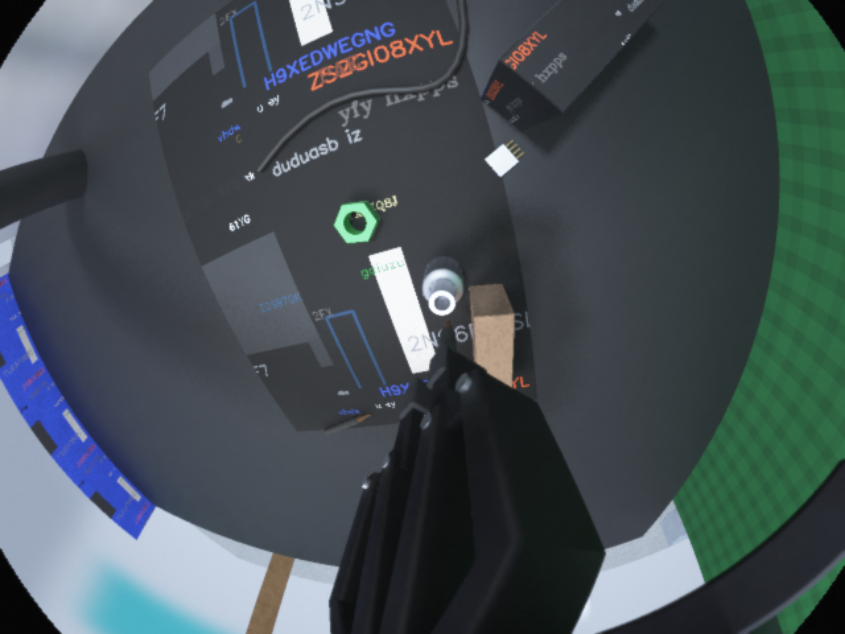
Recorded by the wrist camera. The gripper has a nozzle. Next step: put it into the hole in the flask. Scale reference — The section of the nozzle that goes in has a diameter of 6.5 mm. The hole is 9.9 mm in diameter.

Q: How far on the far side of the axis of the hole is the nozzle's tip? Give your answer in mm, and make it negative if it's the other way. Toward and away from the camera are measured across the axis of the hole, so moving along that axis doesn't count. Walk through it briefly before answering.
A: Tip at (448, 320), hole at (442, 303)
Gap along the axis ≈ 10.0 mm
Pushed straight in, it lands at (448, 312)
Its miss has a component of 8.6 px away from the camera
Scale that way ≈ 1.56 px/mm
Offset = 8.6 / 1.56 = 5.5 mm
So: 5.5

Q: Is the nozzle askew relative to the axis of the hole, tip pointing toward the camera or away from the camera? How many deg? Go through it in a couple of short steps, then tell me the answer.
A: Tip at (448, 320)
20 mm back along its center line: (447, 337)
If it were straight, that would be at (448, 339)
The difference has a component of 2.3 px toward the camera
At about 1.72 px/mm, that's 2.3 / 1.72 = 1.3 mm
Its back end leans asin(1.3 / 20) = 4° that way, so its tip points away from the camera
So: 4° away
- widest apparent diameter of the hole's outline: 17 px
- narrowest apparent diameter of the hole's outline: 15 px
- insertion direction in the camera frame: [0.07, -0.44, 0.89]
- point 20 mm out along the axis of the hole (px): (441, 320)
